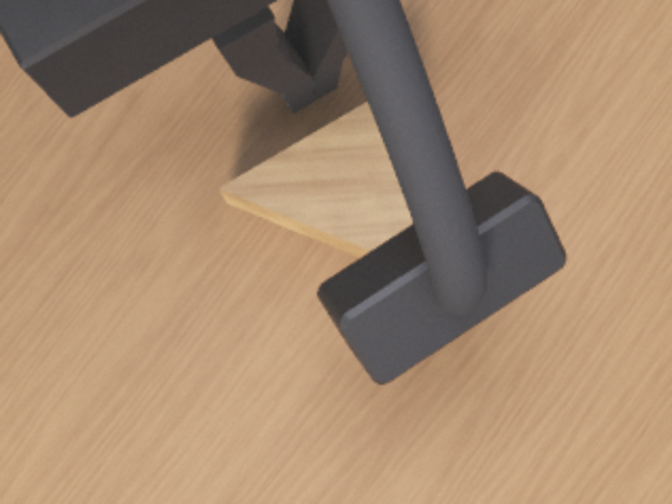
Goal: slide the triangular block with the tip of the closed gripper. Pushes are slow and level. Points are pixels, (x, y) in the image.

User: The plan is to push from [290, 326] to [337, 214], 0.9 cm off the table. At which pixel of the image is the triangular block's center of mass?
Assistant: [347, 187]

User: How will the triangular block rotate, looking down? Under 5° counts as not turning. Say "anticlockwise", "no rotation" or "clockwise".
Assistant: no rotation
